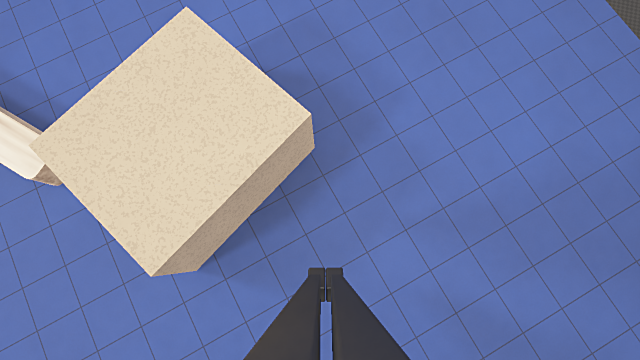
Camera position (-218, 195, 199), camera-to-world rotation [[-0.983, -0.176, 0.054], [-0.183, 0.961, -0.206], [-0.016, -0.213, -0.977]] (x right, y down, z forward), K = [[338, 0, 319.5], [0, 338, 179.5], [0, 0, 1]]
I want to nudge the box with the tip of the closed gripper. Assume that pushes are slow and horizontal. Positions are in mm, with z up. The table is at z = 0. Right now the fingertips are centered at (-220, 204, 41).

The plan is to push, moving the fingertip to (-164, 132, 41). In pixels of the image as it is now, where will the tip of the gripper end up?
(243, 106)

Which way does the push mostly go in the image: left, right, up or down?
up

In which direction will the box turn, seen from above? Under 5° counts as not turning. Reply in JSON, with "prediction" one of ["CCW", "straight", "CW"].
{"prediction": "CCW"}

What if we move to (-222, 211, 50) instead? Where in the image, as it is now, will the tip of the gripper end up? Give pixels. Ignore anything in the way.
(328, 292)

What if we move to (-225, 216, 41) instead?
(333, 302)

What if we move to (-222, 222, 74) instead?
(324, 332)
